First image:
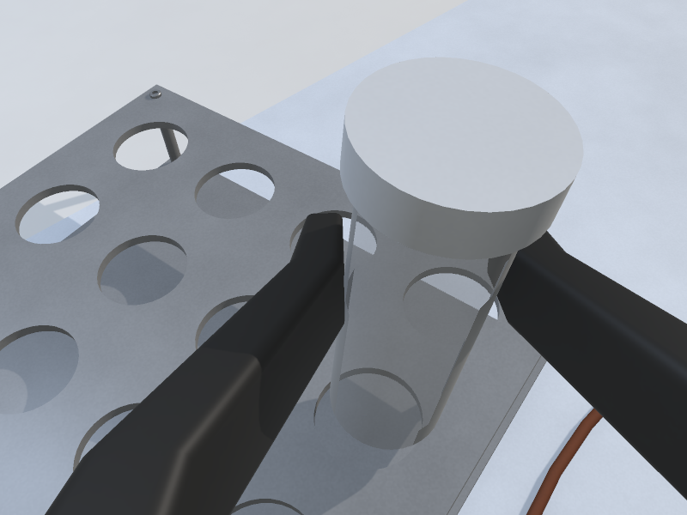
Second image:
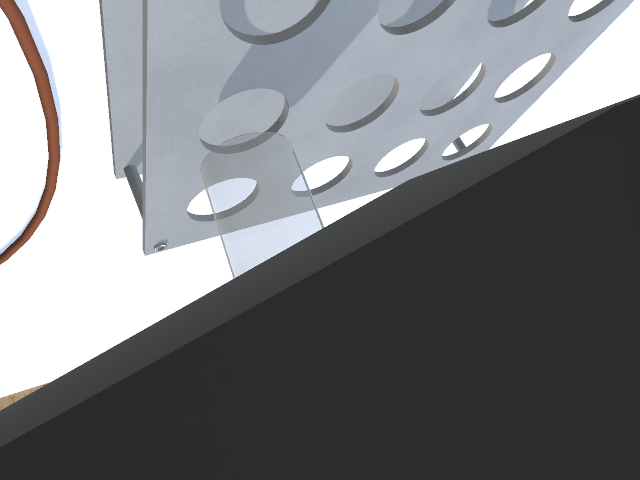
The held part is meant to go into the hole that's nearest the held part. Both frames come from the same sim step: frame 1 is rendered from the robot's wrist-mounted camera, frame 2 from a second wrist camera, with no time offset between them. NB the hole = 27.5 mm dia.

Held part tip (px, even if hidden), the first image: [385, 396]
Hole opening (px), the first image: [368, 415]
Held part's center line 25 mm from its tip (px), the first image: [400, 342]
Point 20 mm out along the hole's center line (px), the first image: [368, 377]
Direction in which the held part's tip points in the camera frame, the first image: [-0.07, 0.63, 0.78]
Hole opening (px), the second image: [245, 123]
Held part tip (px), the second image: [246, 158]
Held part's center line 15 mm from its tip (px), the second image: [262, 204]
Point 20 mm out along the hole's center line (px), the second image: [273, 179]
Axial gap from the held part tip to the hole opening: 9.7 mm
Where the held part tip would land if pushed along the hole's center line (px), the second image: [233, 131]
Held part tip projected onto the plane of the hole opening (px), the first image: [384, 414]
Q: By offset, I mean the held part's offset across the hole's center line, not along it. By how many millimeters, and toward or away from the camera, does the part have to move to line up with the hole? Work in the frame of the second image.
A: 1.1 mm toward the camera.
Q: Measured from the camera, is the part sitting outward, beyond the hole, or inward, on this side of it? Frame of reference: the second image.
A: Outward
